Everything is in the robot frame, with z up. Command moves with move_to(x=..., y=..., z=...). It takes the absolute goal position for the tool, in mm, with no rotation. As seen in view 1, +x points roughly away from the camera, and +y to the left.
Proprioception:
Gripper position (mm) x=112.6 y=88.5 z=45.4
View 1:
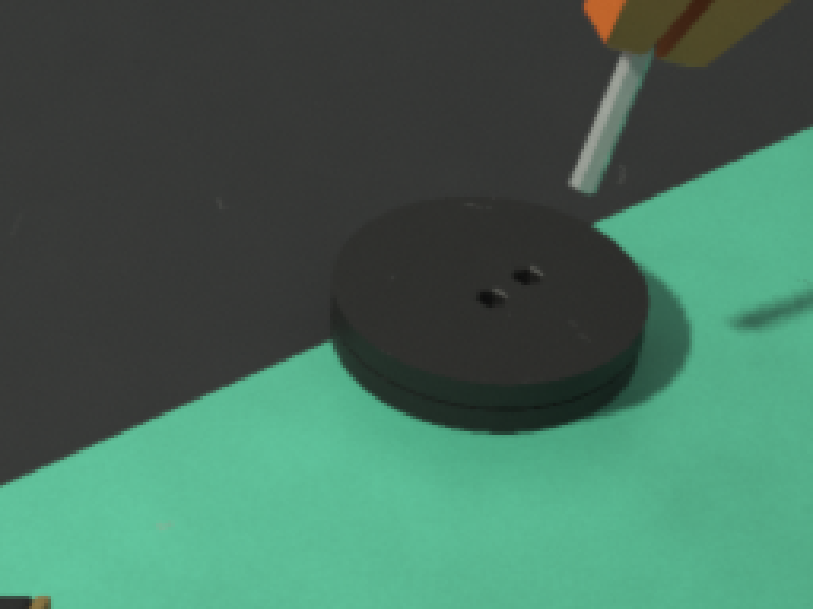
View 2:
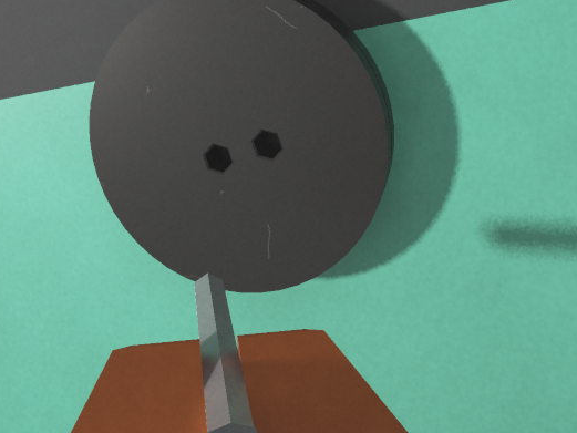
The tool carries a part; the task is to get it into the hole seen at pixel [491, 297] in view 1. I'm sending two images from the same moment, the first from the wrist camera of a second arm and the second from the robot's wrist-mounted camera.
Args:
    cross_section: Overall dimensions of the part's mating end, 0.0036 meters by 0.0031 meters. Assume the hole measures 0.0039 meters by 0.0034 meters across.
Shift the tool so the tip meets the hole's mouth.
move_to(x=116.9, y=97.6, z=25.1)

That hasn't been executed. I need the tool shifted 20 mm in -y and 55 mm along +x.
move_to(x=167.6, y=68.5, z=45.4)
